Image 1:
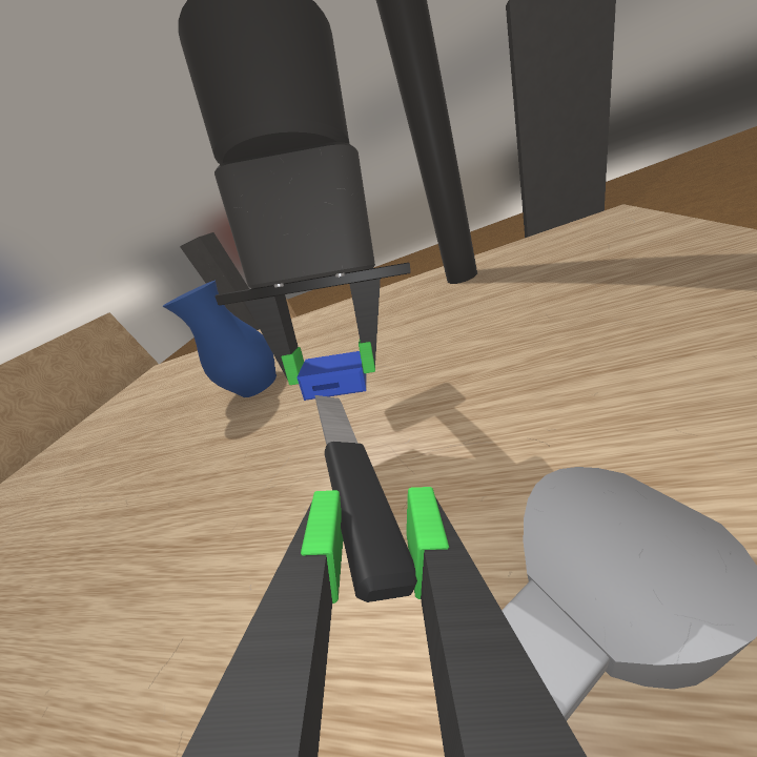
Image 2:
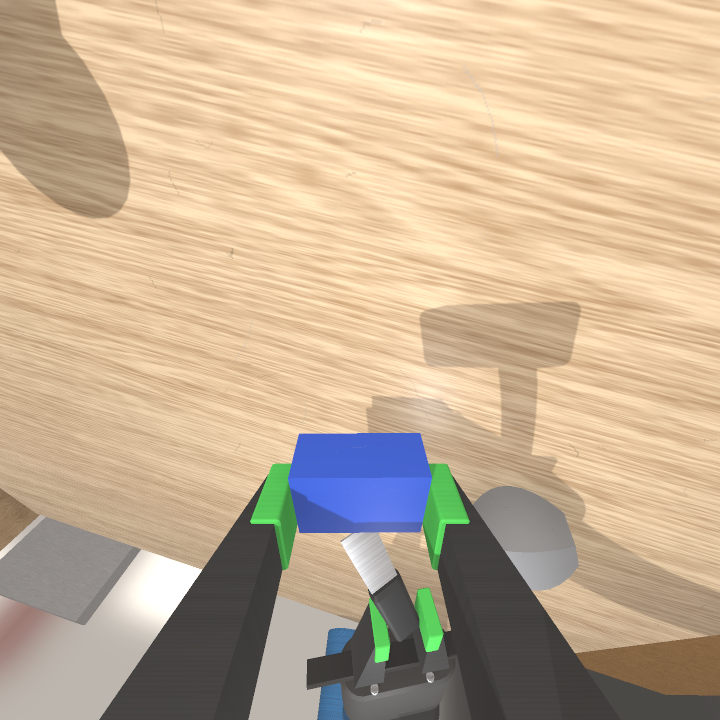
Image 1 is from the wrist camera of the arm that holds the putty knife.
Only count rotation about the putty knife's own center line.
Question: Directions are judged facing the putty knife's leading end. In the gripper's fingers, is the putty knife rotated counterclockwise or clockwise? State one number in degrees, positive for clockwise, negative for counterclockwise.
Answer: -18.3
